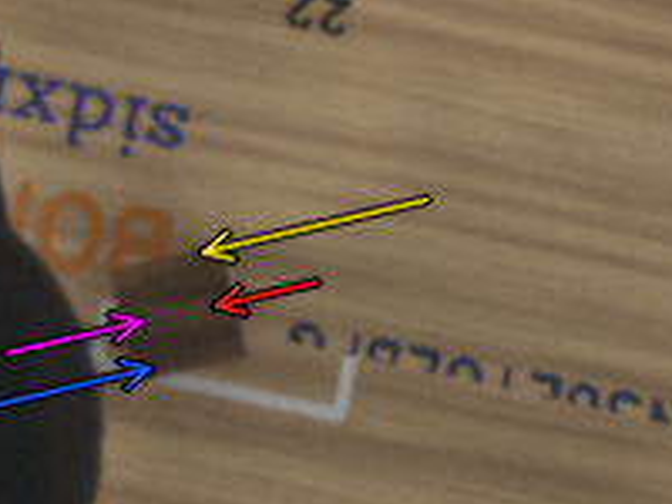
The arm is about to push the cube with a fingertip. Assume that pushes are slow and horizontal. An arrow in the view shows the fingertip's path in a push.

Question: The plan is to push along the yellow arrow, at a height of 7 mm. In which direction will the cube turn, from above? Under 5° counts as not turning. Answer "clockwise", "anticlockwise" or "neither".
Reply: anticlockwise
